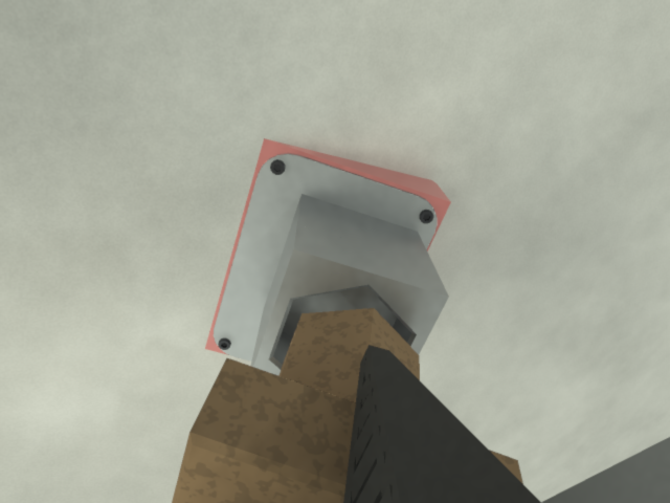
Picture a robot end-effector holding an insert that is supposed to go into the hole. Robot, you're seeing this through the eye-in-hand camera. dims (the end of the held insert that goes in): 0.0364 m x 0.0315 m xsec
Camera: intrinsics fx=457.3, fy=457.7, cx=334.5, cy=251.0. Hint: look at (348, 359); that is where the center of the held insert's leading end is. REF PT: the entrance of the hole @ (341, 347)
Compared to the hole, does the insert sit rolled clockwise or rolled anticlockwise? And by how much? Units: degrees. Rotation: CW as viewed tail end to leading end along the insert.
0°
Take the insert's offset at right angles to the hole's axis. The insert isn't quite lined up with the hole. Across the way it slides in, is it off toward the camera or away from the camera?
away
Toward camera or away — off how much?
0.7 mm away from the camera.
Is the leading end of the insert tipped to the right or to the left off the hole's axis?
Right
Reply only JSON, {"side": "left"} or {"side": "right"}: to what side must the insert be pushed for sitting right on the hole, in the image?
{"side": "left"}
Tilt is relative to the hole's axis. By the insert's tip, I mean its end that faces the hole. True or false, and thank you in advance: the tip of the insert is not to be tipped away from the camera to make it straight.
False
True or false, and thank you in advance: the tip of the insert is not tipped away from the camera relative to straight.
True
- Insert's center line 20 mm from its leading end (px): (338, 421)
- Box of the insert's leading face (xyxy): [285, 308, 415, 403]
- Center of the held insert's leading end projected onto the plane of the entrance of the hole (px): (348, 348)
